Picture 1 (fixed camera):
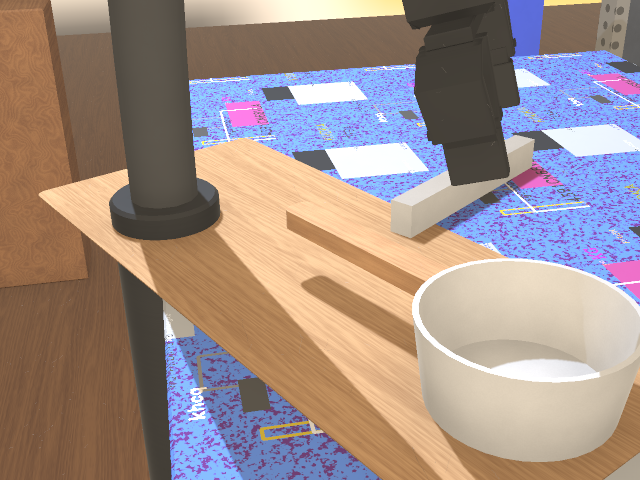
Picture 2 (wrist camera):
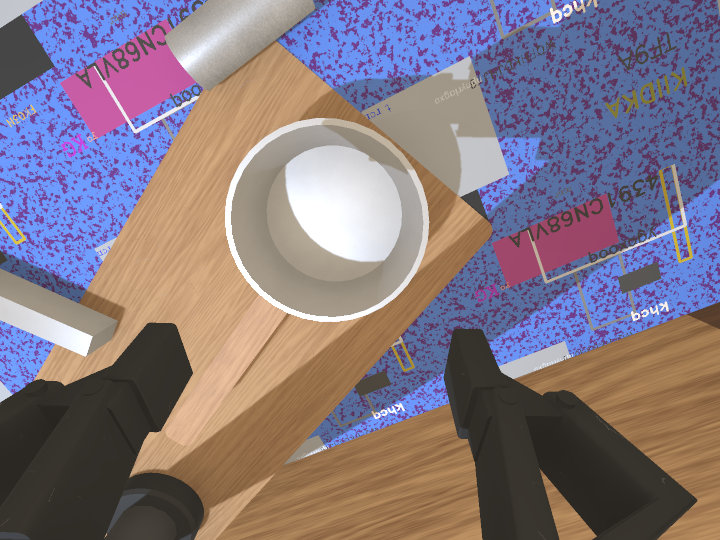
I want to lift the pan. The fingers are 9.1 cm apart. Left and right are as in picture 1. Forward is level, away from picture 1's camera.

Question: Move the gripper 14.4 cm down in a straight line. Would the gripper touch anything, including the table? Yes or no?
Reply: Yes
